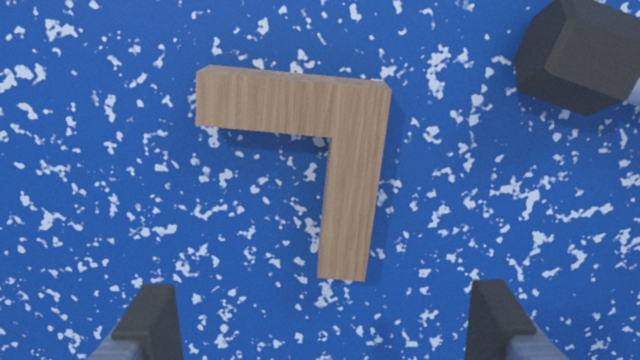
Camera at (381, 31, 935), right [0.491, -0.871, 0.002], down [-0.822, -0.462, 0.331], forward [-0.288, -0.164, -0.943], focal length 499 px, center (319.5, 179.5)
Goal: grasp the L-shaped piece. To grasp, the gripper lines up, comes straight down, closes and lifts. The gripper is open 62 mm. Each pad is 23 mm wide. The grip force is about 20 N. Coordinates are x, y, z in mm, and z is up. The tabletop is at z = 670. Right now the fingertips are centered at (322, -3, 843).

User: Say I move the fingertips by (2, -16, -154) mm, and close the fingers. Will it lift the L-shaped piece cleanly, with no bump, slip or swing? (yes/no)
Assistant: yes
